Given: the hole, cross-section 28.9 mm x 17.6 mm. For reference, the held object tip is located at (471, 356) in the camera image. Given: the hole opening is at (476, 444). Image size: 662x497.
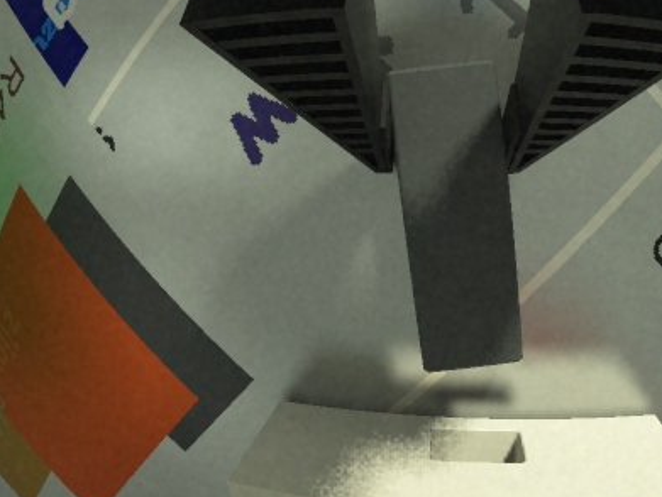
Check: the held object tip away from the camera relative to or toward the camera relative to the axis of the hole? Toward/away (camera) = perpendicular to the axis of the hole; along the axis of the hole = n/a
away
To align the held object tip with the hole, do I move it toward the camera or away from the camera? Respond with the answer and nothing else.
toward
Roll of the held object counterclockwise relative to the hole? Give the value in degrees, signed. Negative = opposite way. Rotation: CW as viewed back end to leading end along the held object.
3
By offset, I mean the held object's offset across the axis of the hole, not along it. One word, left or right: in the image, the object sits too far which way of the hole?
left
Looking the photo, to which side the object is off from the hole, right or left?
Left
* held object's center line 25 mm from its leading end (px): (463, 277)
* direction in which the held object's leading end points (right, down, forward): [0.12, 0.98, 0.13]
